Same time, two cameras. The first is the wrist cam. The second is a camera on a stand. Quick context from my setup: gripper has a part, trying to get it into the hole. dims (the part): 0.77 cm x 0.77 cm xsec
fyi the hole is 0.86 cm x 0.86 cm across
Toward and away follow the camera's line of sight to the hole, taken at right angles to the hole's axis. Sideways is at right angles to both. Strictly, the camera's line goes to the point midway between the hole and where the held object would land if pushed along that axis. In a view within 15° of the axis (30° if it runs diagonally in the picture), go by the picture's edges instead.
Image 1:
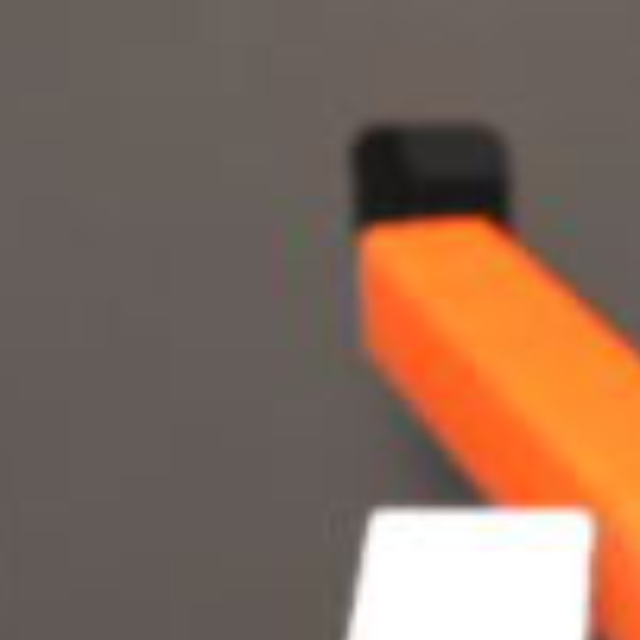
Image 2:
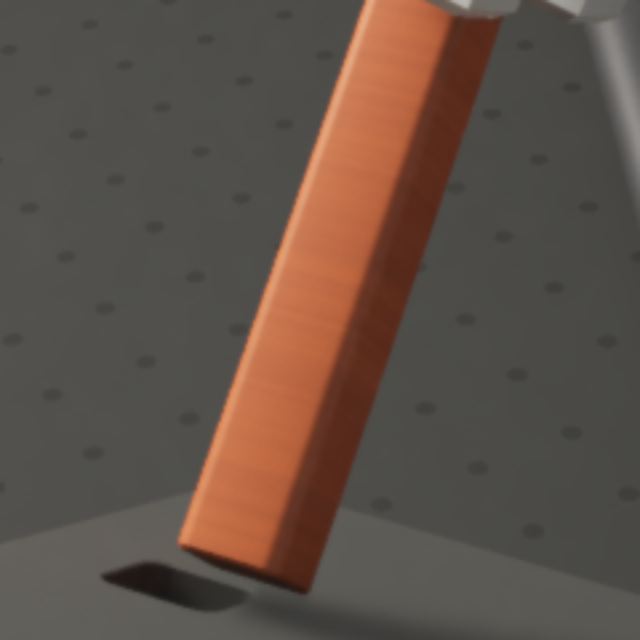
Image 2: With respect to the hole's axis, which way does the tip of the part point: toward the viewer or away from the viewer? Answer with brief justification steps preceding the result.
If it were straight, the part would be seen about 76° from end-on
It's seen about 95° from end-on
Its tail end leans 95 - 76 = 19° away from the viewer, so its tip points toward the viewer
Answer: toward

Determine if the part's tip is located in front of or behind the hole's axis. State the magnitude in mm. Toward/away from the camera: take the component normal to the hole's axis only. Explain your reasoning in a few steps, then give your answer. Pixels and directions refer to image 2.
Image 2: tip at (243, 571), hole at (180, 585)
Image 1: tip at (428, 291), hole at (432, 203)
Let g be the gap along the axis, d the offset away from image 2's camera, and s the offset to the right in image 2
s ≈ 3.9 mm
In image 2 it looks 1.7 mm out along the axis: 0.97 g + 0.25 d = 1.7
In image 1 it looks 4.5 mm out along the axis: 0.27 g - 0.71 d + 0.65 s = 4.5
Solving: g = 2.2 mm, d = -1.9 mm
Answer: 1.9 mm in front

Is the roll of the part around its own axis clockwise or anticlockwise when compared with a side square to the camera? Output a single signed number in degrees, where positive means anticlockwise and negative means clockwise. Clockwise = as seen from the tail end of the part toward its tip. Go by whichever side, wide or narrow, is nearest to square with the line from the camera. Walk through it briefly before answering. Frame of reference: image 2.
Across its tip, its midline runs from (192, 556) to (294, 587)
Square to the camera, that would run from (188, 552) to (298, 590)
So it's rolled about 23° clockwise
Answer: -23

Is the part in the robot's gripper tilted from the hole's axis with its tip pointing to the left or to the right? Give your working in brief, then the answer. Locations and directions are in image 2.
Tip at (243, 571)
30 mm back along its center line: (386, 152)
If it were straight, that would be at (329, 127)
The difference has a component of 63.9 px to the right
At about 15.1 px/mm, that's 63.9 / 15.1 = 4.2 mm
Its tail end leans asin(4.2 / 30) = 8° that way, so its tip points to the left
Answer: left

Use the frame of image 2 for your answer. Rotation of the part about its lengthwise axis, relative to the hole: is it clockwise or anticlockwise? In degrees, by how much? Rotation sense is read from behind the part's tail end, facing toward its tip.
0 degrees
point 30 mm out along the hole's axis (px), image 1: (366, 369)
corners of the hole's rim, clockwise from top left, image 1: (350, 126), (507, 126), (512, 278), (359, 278)
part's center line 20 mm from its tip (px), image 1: (530, 397)
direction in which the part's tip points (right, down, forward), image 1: [-0.35, -0.39, 0.85]
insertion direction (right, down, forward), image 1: [0.00, -0.42, 0.91]
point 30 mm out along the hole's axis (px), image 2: (263, 146)
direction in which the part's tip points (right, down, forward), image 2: [-0.33, 0.93, -0.19]
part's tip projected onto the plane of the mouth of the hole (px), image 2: (236, 604)
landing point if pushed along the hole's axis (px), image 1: (432, 279)
